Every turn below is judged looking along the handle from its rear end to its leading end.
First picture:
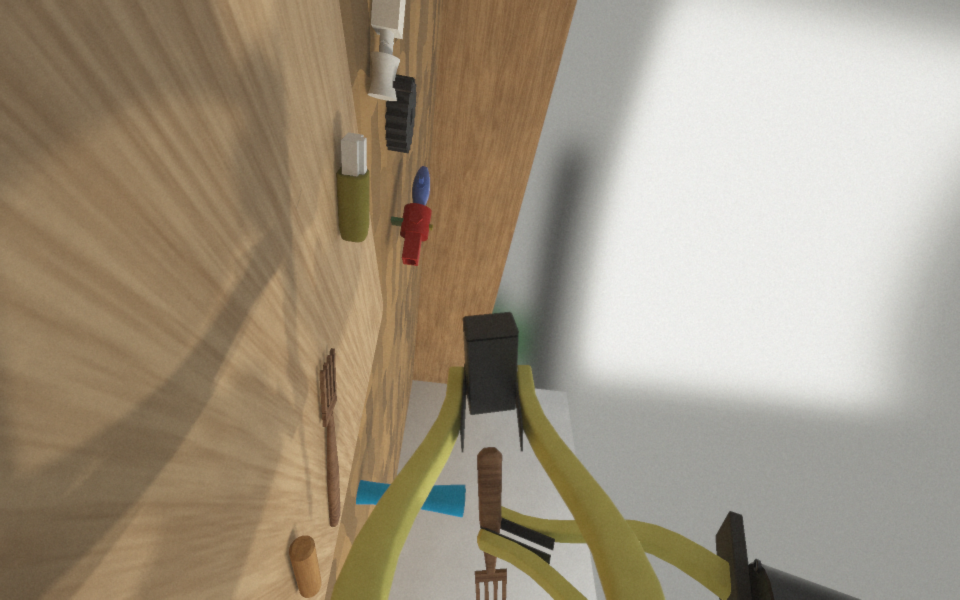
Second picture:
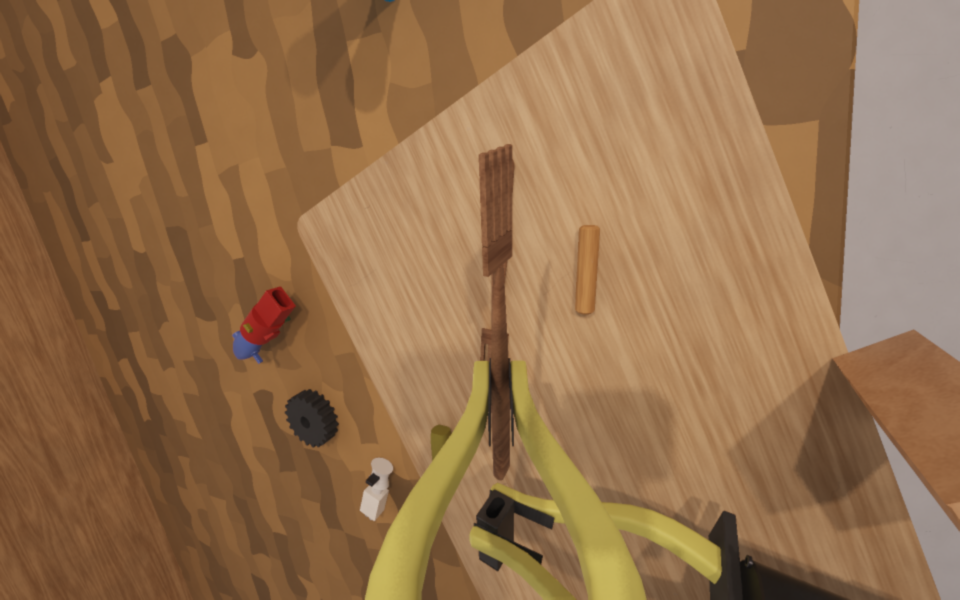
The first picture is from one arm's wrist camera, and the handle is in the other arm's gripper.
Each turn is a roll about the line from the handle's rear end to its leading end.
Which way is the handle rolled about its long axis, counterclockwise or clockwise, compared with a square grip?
Clockwise
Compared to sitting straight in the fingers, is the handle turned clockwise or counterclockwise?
Clockwise
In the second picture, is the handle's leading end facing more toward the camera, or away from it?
Away
